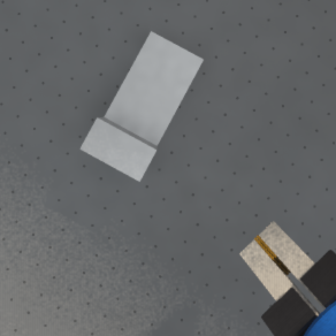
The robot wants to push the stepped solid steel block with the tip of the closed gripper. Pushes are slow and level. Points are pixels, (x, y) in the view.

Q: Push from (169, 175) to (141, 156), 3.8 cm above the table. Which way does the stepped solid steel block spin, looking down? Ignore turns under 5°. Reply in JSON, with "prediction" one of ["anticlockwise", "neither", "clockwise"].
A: {"prediction": "clockwise"}
